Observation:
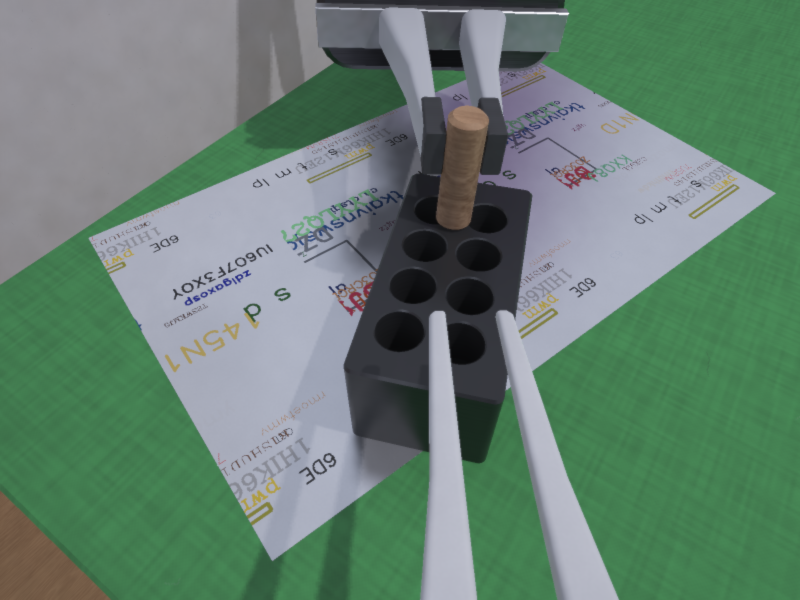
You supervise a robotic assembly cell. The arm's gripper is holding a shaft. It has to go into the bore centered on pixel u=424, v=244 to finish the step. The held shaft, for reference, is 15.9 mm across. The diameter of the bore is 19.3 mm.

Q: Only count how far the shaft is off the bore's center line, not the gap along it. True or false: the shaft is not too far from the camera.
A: False

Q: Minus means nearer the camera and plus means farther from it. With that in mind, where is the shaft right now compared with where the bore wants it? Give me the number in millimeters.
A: +16.7 mm

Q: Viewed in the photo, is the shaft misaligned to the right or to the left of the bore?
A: Right

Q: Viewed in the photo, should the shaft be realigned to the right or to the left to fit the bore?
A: Left

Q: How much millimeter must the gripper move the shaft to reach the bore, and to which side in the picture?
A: 11.7 mm to the left

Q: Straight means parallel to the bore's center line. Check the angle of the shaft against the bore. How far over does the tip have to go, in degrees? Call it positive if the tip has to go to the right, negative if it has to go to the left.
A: +2°

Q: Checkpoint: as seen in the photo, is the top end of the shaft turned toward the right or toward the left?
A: right
